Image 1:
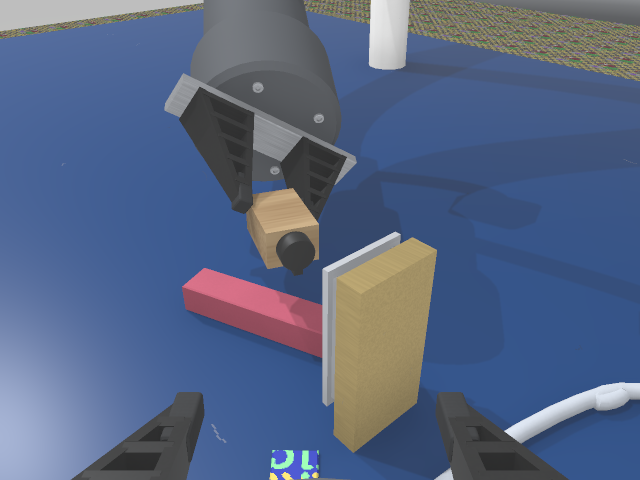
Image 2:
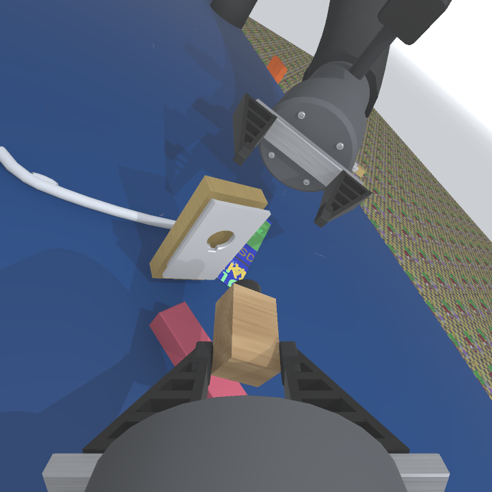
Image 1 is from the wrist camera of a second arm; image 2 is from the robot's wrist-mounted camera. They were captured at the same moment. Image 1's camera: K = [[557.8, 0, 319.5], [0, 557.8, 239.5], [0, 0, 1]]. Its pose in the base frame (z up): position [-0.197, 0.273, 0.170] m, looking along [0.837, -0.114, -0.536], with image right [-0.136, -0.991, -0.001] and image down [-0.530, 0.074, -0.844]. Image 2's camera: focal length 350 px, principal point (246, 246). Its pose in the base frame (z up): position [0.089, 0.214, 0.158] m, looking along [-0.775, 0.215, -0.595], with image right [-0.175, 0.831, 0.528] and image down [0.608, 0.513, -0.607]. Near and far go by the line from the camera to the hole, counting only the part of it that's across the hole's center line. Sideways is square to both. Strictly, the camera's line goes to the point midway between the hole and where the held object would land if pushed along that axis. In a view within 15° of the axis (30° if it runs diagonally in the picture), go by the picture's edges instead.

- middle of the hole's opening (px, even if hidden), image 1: (357, 306)
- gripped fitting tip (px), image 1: (298, 256)
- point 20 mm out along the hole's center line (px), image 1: (319, 280)
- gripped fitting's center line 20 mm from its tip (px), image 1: (283, 230)
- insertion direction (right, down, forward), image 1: [0.66, 0.40, -0.63]
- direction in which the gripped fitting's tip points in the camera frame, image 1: [0.34, 0.50, -0.80]
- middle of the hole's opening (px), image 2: (221, 240)
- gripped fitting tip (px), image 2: (245, 288)
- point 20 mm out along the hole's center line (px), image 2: (232, 272)
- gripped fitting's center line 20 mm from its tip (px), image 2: (245, 326)
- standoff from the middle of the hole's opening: 31.9 mm
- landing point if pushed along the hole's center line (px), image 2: (225, 234)
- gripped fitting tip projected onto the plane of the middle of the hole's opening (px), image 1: (358, 295)
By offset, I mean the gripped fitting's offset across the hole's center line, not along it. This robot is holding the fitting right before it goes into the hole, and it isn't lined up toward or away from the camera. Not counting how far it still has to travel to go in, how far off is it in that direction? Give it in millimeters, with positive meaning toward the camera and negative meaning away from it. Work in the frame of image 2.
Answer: +3.7 mm
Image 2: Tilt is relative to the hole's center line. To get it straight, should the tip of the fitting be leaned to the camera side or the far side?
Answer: Lean it 14° to the camera side.
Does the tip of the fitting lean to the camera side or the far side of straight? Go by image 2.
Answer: It leans to the far side, by 14°.
